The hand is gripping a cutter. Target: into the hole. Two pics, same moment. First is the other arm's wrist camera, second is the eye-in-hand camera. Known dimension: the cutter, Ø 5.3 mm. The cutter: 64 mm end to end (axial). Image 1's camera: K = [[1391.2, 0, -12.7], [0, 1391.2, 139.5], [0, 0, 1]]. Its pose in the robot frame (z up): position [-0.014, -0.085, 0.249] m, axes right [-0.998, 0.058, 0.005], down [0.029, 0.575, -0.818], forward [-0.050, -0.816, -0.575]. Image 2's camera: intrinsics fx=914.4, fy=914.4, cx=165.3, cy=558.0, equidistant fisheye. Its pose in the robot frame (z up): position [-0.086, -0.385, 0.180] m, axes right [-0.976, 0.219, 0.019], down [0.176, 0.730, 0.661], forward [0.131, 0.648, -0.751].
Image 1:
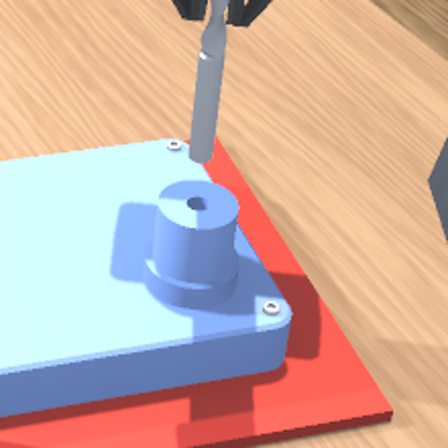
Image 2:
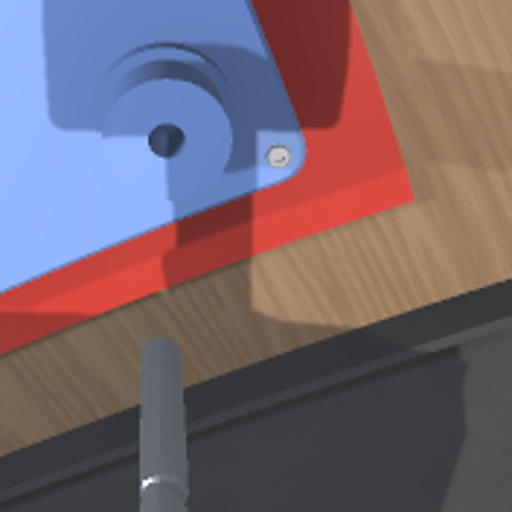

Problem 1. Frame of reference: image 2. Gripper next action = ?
Swing the cutter's back end 5.0 deg nearer to the camera, pivoting on its leading end. Move the cutter 2 mm to the right and 21 mm nearer to the camera. Then push it straight in.
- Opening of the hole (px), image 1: (198, 203)
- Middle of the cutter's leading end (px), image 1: (200, 157)
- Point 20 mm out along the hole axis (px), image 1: (206, 136)
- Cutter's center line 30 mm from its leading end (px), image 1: (213, 46)
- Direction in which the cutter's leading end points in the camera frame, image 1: [0.01, 0.77, 0.64]
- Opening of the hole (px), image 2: (167, 140)
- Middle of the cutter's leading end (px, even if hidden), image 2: (160, 351)
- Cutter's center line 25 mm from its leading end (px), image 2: (163, 474)
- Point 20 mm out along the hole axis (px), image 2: (170, 180)
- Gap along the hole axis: 29 mm
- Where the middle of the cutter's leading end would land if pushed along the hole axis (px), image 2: (158, 266)
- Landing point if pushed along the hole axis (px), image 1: (188, 258)
